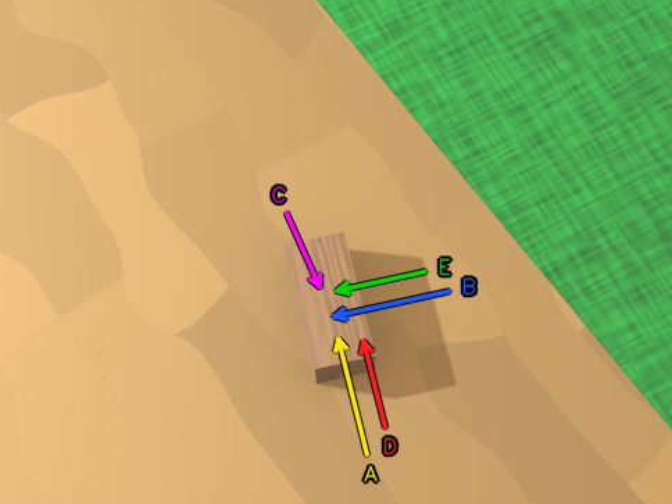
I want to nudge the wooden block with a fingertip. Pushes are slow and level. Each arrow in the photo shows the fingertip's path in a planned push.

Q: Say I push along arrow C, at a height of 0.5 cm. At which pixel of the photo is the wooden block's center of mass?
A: (330, 307)

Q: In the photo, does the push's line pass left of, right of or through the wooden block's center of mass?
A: Through it

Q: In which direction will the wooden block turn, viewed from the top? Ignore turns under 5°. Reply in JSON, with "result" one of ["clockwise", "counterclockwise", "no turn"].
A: {"result": "no turn"}
